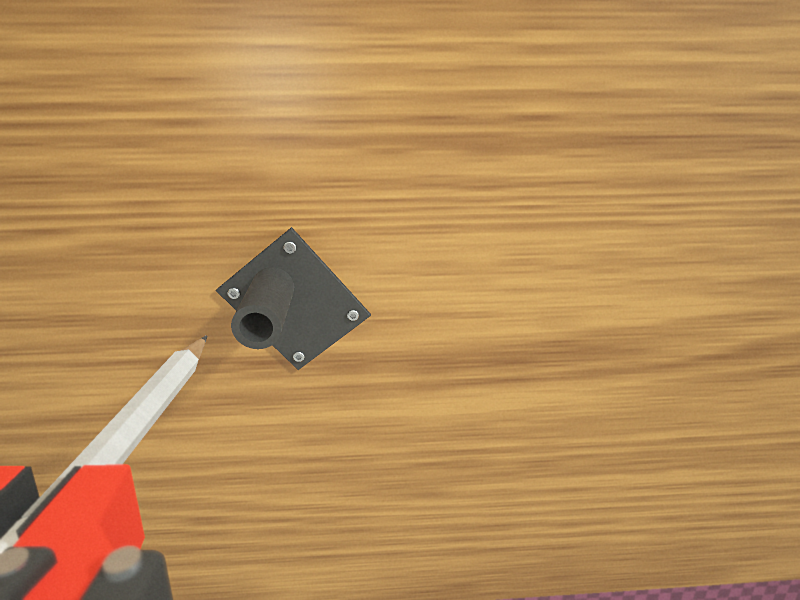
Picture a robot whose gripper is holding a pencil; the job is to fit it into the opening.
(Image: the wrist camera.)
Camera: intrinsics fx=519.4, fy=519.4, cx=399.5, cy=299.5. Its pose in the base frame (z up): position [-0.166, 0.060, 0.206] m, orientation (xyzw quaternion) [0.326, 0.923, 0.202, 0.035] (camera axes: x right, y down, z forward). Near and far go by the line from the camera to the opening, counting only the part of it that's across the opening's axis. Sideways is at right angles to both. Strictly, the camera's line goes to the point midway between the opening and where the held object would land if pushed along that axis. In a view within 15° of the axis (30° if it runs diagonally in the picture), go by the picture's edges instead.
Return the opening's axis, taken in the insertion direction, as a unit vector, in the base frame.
[0.00, 0.00, -1.00]

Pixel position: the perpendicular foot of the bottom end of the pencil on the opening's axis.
x=251, y=339

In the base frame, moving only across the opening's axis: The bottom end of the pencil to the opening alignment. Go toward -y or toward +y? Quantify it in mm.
10.1 mm +y

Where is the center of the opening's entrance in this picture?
x=256, y=327

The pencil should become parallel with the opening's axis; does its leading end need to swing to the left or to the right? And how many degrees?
5° left

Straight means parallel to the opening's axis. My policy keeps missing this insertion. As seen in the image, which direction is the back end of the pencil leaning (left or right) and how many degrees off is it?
Left, 5 degrees

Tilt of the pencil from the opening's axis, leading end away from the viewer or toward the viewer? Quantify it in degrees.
2° away

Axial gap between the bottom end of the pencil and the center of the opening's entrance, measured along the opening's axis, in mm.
8.7 mm

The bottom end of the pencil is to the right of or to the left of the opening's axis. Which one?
left

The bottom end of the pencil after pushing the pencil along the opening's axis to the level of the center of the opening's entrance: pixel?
x=213, y=324

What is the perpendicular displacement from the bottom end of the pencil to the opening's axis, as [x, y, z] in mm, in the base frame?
[-10.4, 10.1, 0.0]

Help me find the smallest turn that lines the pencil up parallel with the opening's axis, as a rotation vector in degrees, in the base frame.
[-5, 0, 0]

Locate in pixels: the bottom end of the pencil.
x=206, y=336
